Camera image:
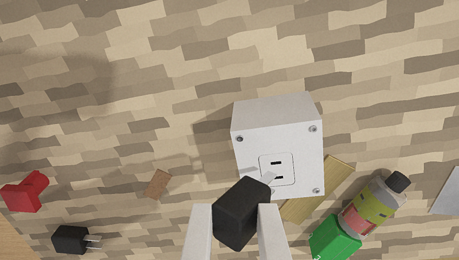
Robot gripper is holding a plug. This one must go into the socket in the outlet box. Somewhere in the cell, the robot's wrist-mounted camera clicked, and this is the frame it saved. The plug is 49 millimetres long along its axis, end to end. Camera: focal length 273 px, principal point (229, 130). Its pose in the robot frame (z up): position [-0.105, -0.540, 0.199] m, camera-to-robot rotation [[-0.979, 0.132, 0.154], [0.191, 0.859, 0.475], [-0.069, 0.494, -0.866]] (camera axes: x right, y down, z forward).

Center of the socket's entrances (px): (277, 170)
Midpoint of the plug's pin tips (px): (271, 180)
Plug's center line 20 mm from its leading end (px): (255, 198)
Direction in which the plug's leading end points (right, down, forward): [0.61, -0.39, 0.69]
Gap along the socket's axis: 13 mm
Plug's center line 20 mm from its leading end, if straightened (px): (274, 203)
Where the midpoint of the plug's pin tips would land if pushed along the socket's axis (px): (270, 168)

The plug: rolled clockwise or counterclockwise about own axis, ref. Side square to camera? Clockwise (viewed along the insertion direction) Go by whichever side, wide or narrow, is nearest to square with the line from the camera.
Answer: Counterclockwise

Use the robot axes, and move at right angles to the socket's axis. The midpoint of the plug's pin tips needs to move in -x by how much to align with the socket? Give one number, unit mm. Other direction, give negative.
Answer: 4

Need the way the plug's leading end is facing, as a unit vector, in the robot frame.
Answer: [-0.54, 0.11, -0.83]

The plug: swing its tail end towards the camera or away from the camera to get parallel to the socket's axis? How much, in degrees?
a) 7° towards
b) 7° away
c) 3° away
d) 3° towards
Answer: b

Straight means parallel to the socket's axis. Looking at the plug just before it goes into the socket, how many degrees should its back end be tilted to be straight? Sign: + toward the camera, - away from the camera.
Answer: -7°

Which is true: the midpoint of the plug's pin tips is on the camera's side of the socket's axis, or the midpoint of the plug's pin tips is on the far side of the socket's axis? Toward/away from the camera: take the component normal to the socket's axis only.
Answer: Camera's side

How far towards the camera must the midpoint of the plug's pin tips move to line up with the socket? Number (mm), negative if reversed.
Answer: -2

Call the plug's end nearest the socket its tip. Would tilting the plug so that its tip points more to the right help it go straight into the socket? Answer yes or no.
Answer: no

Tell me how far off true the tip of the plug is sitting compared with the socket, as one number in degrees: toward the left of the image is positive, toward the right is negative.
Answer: -33°

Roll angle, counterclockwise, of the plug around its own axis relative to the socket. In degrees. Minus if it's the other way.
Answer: -11

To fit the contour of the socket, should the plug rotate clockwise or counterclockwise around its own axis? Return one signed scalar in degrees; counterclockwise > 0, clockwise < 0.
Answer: 11

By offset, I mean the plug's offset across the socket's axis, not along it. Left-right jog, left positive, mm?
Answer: -4 mm

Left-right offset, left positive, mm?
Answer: 4 mm

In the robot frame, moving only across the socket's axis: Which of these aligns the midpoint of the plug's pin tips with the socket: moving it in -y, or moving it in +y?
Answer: +y

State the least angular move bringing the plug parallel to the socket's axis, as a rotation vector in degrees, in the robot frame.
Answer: [-7, -33, 0]
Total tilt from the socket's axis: 33°
